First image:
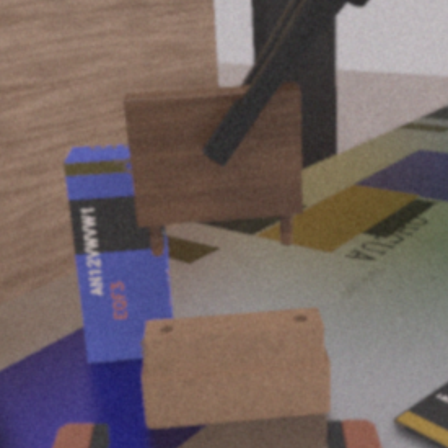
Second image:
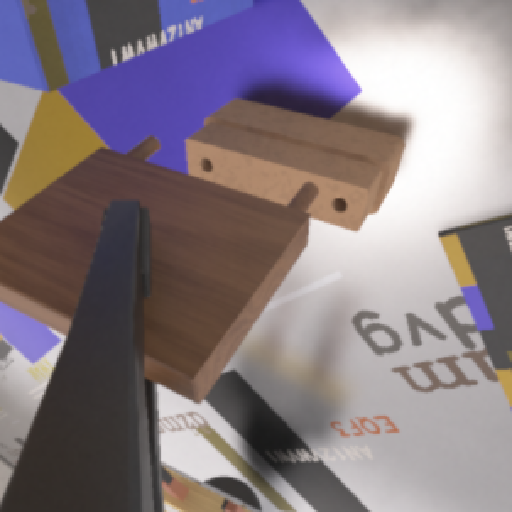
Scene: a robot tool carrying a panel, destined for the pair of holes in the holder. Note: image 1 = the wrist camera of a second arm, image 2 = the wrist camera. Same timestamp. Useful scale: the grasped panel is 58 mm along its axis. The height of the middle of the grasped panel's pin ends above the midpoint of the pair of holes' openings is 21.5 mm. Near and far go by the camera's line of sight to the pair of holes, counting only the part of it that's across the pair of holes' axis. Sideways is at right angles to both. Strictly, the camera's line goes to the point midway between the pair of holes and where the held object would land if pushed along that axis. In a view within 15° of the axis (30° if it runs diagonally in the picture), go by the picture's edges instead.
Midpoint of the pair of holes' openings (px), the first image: (233, 323)
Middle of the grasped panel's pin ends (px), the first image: (222, 249)
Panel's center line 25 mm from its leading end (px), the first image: (218, 185)
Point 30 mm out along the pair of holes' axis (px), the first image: (229, 242)
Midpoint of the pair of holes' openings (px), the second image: (269, 184)
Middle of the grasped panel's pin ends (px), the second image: (228, 163)
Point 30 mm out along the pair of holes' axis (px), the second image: (219, 234)
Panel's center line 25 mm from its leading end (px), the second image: (171, 220)
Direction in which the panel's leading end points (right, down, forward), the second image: [0.48, -0.69, 0.55]
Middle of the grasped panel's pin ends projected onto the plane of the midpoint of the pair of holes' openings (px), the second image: (266, 131)
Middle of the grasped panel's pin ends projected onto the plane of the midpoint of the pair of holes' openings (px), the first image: (226, 303)
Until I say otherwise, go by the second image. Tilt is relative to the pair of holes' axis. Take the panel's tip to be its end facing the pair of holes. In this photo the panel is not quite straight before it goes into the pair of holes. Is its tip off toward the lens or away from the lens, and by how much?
Toward the lens, 5°
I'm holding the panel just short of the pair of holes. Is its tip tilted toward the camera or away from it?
Toward the camera.
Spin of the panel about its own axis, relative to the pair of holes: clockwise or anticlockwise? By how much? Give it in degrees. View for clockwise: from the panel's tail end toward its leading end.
0 degrees
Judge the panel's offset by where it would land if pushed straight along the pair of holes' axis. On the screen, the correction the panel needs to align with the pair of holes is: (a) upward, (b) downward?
(b) downward
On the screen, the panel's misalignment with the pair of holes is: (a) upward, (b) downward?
(a) upward
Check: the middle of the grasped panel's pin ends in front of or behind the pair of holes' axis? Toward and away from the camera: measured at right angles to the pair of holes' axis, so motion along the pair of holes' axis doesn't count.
In front
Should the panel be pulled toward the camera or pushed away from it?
pushed
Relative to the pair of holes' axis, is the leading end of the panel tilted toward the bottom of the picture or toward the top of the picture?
Up
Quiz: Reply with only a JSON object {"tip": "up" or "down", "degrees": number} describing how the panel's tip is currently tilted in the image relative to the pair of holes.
{"tip": "up", "degrees": 3}
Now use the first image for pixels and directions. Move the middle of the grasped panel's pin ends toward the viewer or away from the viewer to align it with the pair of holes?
Toward
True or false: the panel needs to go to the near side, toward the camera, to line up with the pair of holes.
True
